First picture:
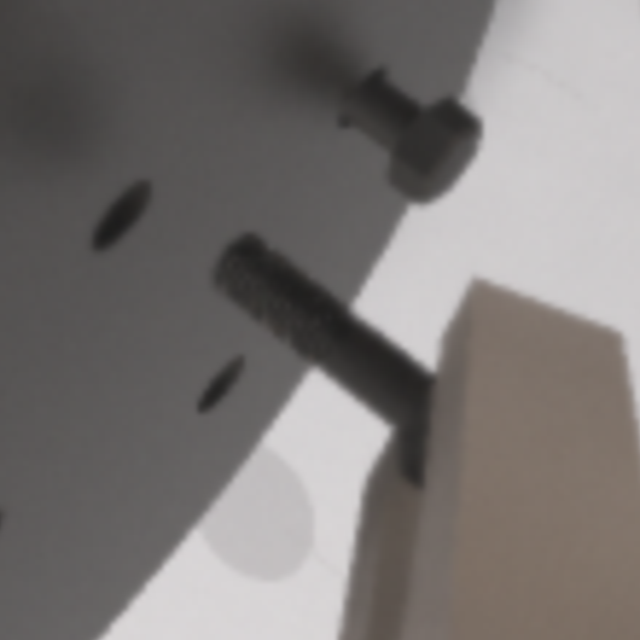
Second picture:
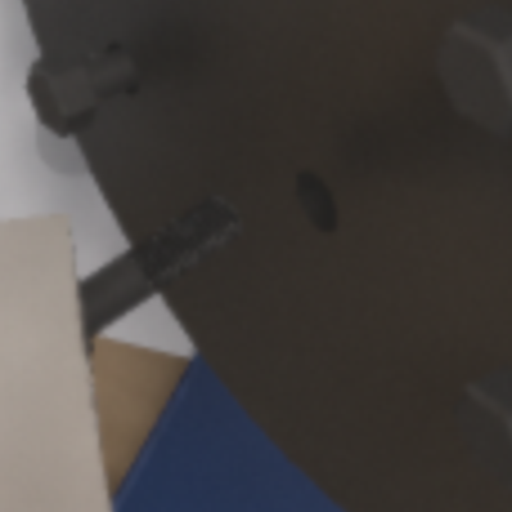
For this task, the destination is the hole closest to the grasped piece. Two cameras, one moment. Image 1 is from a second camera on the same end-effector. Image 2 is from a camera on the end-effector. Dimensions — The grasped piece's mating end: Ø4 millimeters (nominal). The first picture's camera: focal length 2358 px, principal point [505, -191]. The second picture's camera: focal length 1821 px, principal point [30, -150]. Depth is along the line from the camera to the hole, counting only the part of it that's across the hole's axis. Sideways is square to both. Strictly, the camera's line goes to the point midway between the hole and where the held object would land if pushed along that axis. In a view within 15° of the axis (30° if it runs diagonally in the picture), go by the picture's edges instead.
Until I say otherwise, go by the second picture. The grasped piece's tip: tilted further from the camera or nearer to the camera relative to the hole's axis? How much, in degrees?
2° further
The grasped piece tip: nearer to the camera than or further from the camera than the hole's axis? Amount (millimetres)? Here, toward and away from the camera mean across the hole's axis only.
2.6 mm further
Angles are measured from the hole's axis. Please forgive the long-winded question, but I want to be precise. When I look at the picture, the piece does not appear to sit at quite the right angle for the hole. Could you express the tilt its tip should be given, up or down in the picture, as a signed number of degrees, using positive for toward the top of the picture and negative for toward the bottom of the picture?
-7°
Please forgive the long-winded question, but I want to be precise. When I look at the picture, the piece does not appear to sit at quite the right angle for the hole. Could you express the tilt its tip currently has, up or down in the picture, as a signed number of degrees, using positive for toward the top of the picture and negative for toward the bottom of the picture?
+7°
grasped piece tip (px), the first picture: [233, 259]
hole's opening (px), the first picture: [122, 216]
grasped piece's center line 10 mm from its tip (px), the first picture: [358, 357]
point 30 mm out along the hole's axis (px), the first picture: [527, 539]
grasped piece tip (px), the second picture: [225, 214]
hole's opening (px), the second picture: [316, 201]
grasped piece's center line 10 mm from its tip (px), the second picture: [126, 282]
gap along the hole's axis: 6.2 mm
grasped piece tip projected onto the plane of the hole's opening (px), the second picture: [289, 184]
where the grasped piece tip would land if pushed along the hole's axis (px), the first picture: [156, 198]
